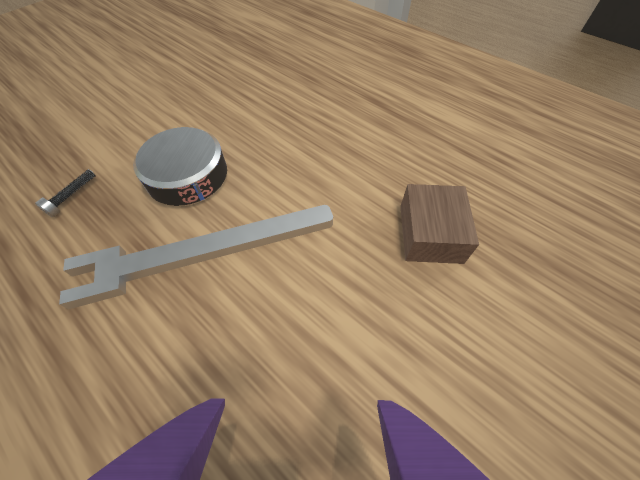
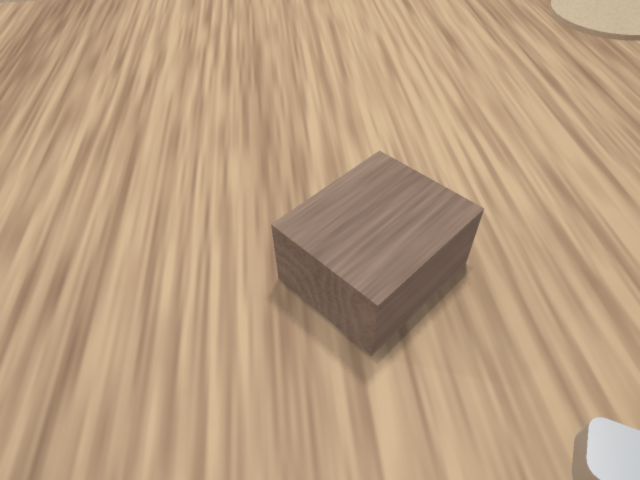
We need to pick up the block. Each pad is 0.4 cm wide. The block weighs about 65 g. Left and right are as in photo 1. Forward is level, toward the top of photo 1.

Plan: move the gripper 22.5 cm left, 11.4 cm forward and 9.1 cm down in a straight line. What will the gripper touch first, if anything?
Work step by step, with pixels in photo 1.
Path of the gripper's tip: (300, 402) to (54, 269)
Height above the table: 9.7 cm to 0.6 cm
After 25.0 cm, a finger hits the wrench at (103, 276).
Answer: The wrench
